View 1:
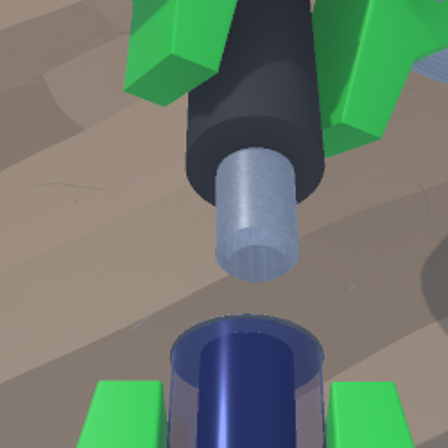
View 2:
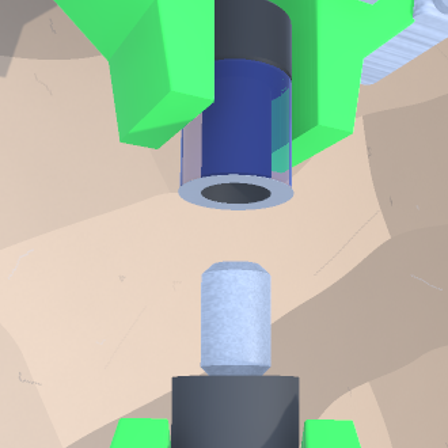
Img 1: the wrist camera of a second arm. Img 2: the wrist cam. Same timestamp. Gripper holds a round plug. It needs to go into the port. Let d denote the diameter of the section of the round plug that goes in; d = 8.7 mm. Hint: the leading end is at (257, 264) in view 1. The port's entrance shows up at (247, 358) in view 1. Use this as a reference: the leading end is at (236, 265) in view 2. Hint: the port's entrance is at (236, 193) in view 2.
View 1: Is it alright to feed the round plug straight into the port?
Not yet. Shift the round plug 1.0 mm left and 2.1 mm away from the camera. Then push it straight in.
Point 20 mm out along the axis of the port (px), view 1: (248, 205)
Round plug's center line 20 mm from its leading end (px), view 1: (254, 131)
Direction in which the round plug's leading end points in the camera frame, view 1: [0.03, 0.75, -0.66]
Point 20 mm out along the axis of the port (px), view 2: (234, 346)
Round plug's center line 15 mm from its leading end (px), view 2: (235, 385)
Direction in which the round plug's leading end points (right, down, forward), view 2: [0.00, -0.99, 0.12]
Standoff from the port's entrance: 10.1 mm
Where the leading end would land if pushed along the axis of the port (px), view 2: (236, 187)
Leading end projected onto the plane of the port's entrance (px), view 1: (257, 346)

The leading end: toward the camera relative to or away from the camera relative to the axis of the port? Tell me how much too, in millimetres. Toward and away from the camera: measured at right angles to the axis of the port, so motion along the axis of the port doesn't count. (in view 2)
Toward, 2.4 mm

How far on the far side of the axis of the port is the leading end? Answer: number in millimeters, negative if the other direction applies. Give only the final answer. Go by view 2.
-2.4
